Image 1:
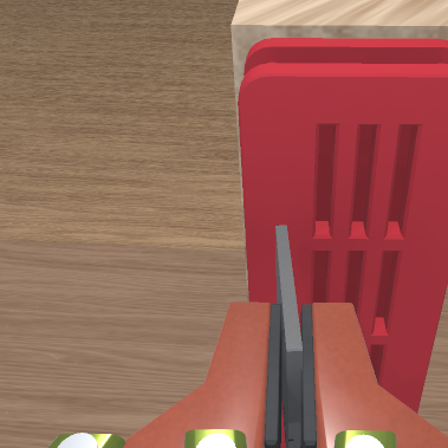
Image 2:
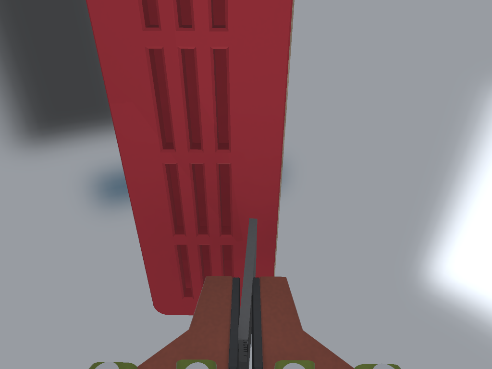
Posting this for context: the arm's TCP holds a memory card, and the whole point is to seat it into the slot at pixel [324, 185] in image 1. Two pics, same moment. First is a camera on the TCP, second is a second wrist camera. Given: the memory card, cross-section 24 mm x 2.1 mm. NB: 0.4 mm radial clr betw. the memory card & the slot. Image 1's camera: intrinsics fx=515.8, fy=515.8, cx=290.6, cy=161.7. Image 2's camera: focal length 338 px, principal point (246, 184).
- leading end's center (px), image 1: (281, 278)
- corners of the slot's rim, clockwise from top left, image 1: (319, 126), (336, 126), (329, 236), (315, 236)
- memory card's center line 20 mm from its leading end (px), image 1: (288, 353)
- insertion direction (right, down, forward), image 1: [0.00, -0.54, 0.84]
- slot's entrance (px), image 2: (227, 274)
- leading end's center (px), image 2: (252, 246)
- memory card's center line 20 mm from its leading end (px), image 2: (247, 311)
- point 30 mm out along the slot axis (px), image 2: (221, 363)
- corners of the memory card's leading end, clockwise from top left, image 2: (249, 217), (257, 218), (255, 270), (249, 269)
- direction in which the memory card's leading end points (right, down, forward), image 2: [0.08, -0.67, 0.74]
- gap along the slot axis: 6 mm
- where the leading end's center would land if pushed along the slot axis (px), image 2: (252, 232)
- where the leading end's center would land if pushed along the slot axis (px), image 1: (282, 257)
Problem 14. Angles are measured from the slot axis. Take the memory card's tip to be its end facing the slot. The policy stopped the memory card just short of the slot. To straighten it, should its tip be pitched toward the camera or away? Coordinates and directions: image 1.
Its tip should be pitched toward the camera.
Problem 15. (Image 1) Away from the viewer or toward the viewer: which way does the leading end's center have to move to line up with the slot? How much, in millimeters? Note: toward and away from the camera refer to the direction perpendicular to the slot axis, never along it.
toward, 18 mm
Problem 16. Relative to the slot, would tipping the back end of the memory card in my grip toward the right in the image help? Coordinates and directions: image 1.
No
